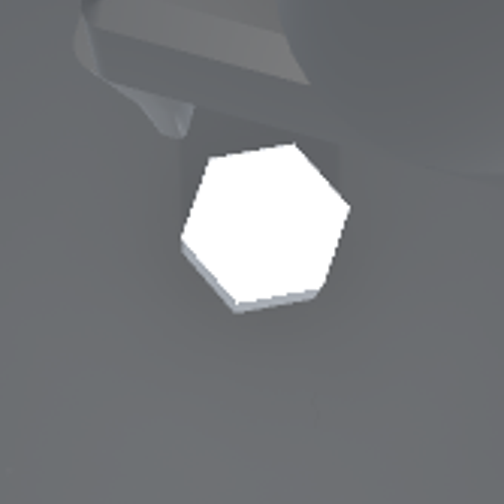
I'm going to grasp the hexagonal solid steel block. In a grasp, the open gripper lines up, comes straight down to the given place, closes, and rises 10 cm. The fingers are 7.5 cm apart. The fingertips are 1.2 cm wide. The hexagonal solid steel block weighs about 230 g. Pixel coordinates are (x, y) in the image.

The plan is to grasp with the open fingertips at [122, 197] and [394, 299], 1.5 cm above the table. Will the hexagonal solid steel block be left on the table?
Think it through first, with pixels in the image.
Way in: clear.
The fingers overlap it by 0.9 cm from their tips.
Width at the pads: 3.7 cm
Once gripped, the pads press on it head-on.
Weight: about 230 g
Center of mass: [263, 230], 0.6 cm horizontally from the middle of where it's gripped
The pads can hold that.
Answer: No
